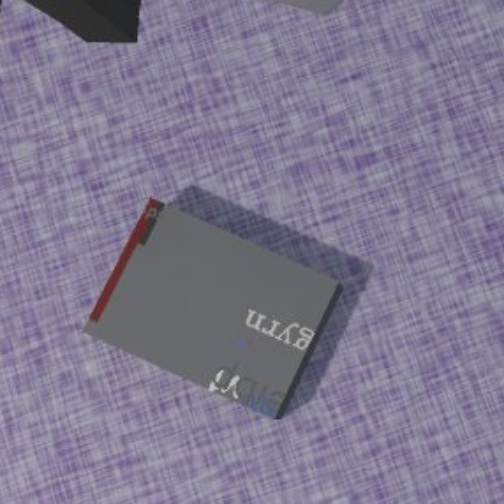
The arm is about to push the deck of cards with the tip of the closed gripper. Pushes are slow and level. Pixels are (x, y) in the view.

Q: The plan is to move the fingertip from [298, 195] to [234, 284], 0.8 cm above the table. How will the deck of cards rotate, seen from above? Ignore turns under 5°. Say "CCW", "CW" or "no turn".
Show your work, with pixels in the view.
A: In the view, it goes mostly down.
The center of mass is at [216, 309].
The push's line passes through the center of mass.
Pushing down, through the center of mass, slides it with almost no turn.
Answer: no turn
